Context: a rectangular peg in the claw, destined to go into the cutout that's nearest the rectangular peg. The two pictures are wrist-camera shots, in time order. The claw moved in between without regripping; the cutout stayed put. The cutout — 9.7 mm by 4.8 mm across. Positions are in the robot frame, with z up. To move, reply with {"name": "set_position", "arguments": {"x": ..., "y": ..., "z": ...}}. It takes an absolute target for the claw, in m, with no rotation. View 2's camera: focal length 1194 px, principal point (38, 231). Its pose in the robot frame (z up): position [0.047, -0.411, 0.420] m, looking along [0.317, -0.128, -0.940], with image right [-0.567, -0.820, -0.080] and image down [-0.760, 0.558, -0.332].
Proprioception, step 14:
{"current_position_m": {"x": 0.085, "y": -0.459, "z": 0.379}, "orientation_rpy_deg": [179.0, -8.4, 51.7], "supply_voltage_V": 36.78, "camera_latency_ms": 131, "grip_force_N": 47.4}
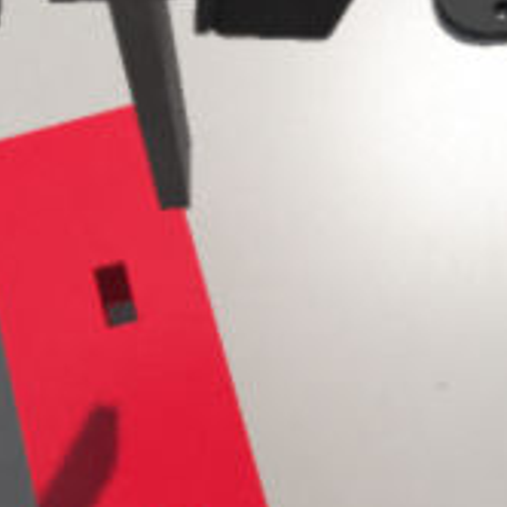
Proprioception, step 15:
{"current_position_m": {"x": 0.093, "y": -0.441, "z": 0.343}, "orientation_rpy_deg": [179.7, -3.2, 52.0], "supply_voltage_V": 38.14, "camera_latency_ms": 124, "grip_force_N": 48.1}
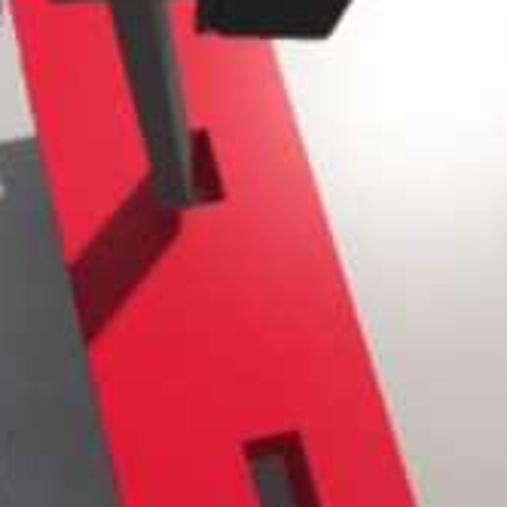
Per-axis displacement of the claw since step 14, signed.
{"x": 0.008, "y": 0.018, "z": -0.036}
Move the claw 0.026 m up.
{"name": "set_position", "arguments": {"x": 0.093, "y": -0.441, "z": 0.369}}
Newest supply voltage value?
38.14 V
